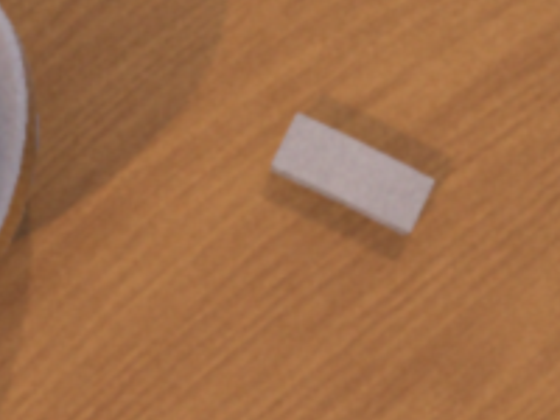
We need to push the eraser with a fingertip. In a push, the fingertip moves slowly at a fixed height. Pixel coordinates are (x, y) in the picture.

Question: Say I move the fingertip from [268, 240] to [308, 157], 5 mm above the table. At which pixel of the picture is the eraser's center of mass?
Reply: [352, 174]

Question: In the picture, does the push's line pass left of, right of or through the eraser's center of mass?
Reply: Left of it

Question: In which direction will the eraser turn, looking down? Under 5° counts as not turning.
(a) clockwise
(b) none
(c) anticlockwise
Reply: a
